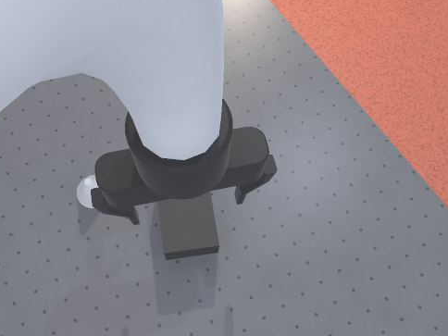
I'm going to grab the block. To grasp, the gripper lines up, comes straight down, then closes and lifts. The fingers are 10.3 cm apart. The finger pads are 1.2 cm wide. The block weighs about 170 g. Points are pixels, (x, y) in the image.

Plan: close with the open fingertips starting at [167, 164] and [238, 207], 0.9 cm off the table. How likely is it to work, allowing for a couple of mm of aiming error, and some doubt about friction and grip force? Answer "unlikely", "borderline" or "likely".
unlikely
